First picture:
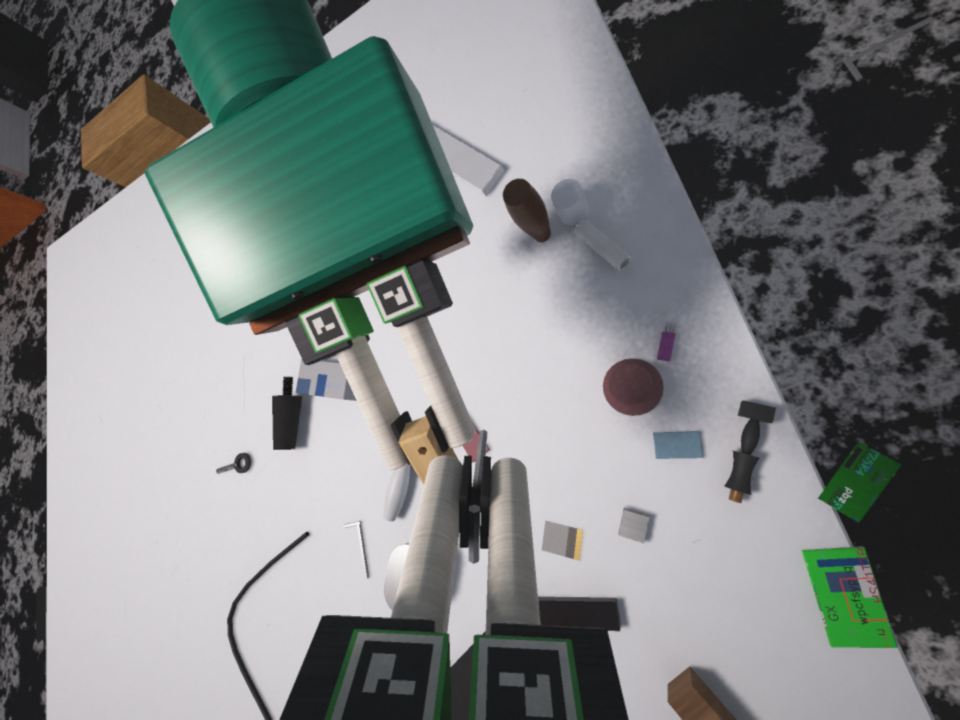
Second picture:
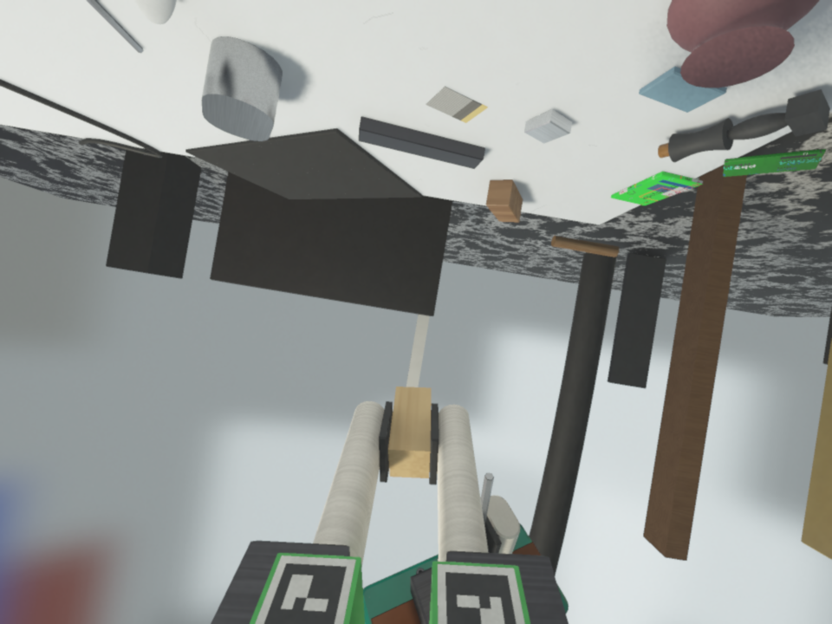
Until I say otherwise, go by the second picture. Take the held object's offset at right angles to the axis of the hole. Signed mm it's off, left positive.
-27.1 mm
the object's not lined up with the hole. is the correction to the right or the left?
to the left
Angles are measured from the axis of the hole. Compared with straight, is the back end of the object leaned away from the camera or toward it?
Toward the camera
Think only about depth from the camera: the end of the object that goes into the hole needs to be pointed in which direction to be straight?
Toward the camera
